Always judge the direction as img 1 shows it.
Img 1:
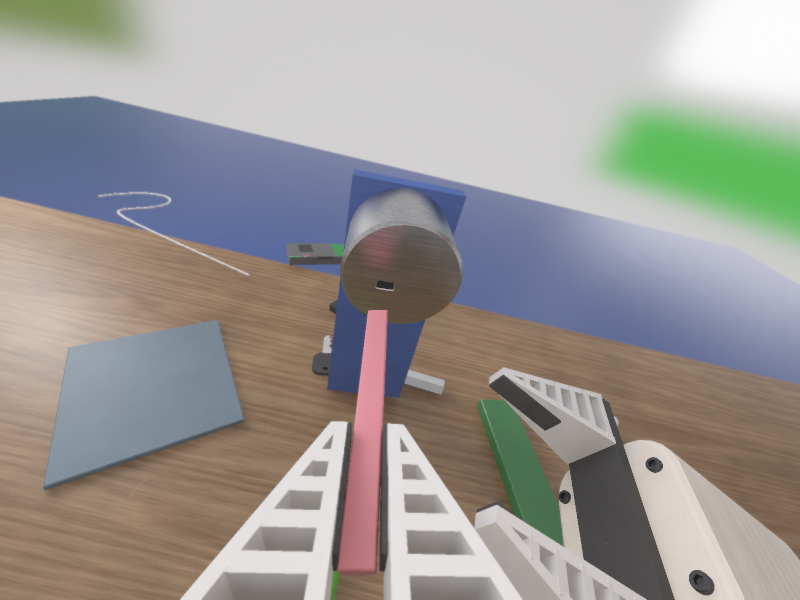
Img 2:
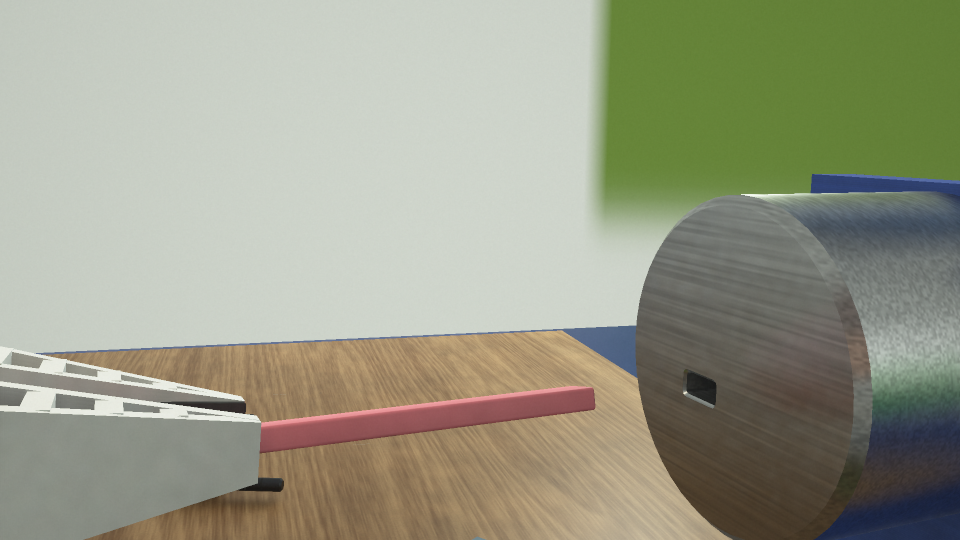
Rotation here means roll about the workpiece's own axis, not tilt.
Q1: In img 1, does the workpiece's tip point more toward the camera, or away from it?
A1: Away
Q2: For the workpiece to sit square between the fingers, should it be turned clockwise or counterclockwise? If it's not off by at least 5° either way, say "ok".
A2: Clockwise
